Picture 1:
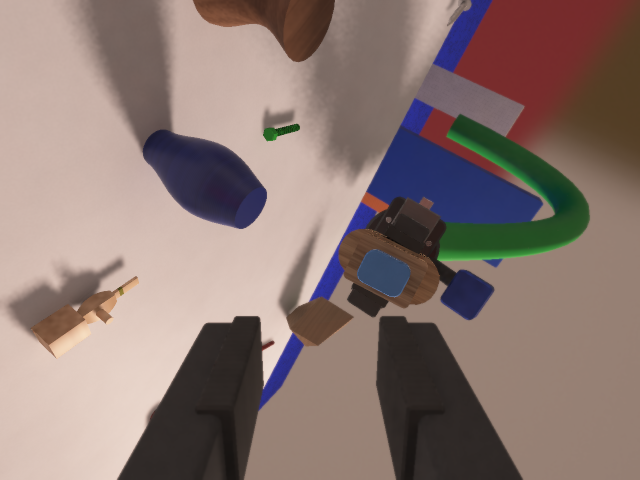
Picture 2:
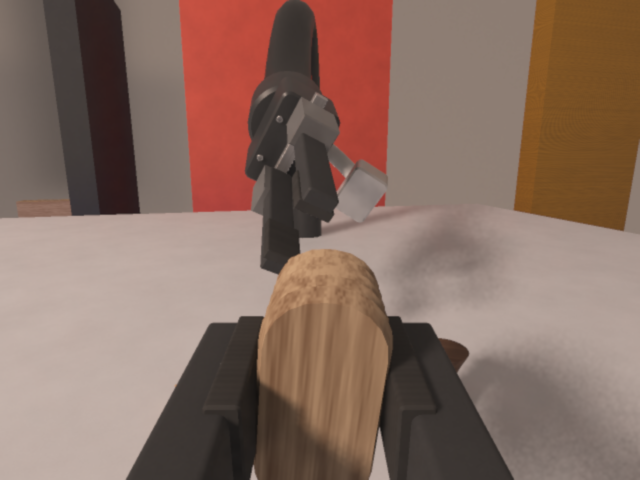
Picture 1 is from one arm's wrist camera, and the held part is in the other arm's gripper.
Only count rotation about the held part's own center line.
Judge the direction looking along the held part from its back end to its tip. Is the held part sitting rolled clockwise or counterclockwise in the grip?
Clockwise

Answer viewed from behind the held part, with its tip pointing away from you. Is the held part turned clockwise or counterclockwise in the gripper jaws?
Clockwise

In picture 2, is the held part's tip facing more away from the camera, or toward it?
Away

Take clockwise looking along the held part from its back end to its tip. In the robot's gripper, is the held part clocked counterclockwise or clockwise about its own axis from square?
Clockwise

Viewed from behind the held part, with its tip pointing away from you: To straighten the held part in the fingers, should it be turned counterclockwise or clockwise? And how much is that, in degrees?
5° counterclockwise
